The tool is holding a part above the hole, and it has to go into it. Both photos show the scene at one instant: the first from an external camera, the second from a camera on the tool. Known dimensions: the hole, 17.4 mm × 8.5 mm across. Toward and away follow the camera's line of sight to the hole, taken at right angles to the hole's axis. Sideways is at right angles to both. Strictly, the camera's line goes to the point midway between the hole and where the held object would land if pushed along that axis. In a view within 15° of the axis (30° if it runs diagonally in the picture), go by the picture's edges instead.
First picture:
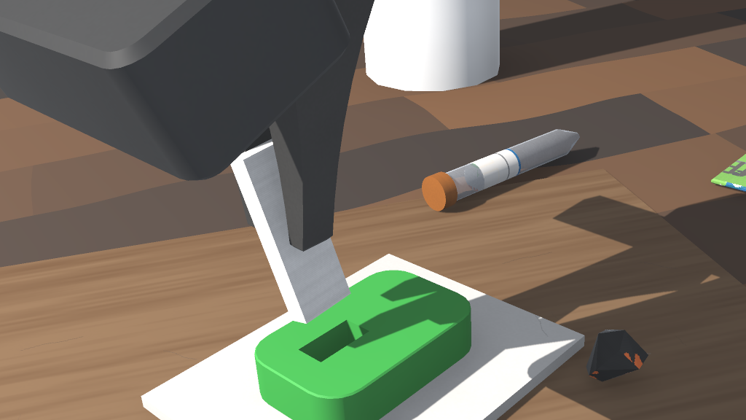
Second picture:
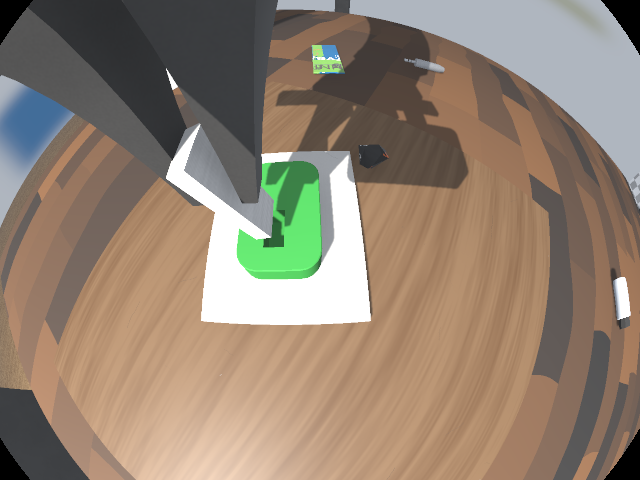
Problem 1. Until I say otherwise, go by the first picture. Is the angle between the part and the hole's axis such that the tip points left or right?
right
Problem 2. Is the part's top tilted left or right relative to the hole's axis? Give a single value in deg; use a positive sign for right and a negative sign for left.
-13.8
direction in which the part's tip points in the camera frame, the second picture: [0.27, 0.31, 0.91]
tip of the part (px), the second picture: (265, 219)
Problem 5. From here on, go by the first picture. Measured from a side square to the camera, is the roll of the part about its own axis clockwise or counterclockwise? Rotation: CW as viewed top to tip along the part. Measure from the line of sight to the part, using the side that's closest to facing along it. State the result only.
counterclockwise
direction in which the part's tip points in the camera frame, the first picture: [0.31, 0.90, 0.31]
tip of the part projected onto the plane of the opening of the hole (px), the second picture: (270, 231)
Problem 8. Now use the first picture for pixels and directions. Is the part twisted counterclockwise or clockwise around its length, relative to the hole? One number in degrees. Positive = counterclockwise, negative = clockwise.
-1.8
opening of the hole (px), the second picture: (274, 227)
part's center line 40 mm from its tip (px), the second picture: (193, 157)
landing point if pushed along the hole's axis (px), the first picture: (325, 340)
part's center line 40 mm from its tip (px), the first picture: (266, 161)
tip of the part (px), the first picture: (321, 306)
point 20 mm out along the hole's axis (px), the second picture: (264, 201)
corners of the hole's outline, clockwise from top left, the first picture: (298, 349), (346, 319), (369, 331), (320, 362)
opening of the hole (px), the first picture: (334, 340)
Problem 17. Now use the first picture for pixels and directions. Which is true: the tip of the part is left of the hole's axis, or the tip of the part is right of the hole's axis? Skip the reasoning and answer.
left
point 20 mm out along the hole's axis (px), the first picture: (327, 273)
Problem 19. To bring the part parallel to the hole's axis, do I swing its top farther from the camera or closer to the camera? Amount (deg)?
closer, 9.2°
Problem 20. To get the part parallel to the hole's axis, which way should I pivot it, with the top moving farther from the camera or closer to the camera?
closer
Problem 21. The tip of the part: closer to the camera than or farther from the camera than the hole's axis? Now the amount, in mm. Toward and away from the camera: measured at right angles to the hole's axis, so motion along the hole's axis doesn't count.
farther, 0.3 mm
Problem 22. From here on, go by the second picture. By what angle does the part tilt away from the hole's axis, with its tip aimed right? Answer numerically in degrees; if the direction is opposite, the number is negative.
16.5
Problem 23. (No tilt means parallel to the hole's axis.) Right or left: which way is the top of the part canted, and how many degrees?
Left, 16.5 degrees
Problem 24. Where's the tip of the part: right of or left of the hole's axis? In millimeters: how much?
left, 2.2 mm
